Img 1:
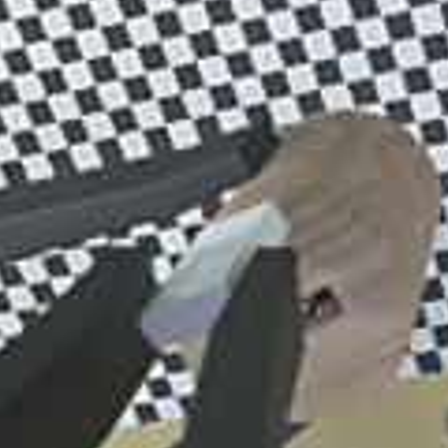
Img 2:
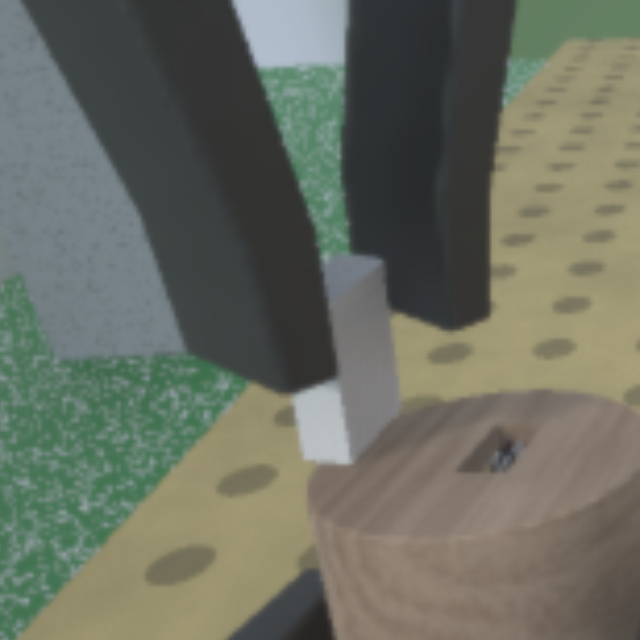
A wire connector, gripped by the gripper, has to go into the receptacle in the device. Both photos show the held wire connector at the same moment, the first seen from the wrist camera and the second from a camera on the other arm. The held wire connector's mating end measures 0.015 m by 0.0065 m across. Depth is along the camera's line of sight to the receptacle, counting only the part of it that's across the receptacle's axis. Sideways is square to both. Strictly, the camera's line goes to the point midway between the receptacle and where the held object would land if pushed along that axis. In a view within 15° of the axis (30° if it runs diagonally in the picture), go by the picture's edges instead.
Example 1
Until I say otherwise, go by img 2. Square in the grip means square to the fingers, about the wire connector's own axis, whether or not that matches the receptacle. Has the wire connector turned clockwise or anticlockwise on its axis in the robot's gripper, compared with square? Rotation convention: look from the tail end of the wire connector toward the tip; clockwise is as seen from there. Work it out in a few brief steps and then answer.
Across its tip, its midline runs from [333, 432] to [378, 436]
Square in the fingers, that would run from [340, 427] to [370, 442]
So it's rolled about 27° anticlockwise
Answer: anticlockwise

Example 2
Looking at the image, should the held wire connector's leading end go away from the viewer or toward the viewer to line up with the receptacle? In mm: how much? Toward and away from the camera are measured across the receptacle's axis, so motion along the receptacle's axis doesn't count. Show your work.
Img 2: tip at [355, 434], receptacle at [500, 447]
Img 1: tip at [246, 227], receptacle at [302, 317]
Let g be the gap along the axis, d the offset away from img 2's camera, and s the offset to the right in img 2
s ≈ -18.3 mm
In img 2 it looks 5.3 mm out along the axis: 0.91 g + 0.41 d + 0.03 s = 5.3
In img 1 it looks -10.5 mm out along the axis: 0.56 g - 0.82 d + 0.15 s = -10.5
Solving: g = 1.7 mm, d = 10.6 mm
Answer: toward, 10.6 mm

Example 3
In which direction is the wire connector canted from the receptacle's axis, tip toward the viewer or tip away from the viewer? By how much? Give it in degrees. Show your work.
If it were straight, the wire connector would be seen about 68° from end-on
It's seen about 59° from end-on
Its tail end leans 68 - 59 = 9° toward the viewer, so its tip points away from the viewer
Answer: away, 9°
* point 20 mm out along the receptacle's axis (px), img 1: [271, 383]
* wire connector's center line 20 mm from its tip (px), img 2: [336, 309]
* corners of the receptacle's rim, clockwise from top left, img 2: [495, 424], [543, 424], [505, 473], [453, 473]
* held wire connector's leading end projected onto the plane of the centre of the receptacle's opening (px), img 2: [357, 444]
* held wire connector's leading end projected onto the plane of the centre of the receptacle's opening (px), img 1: [248, 224]
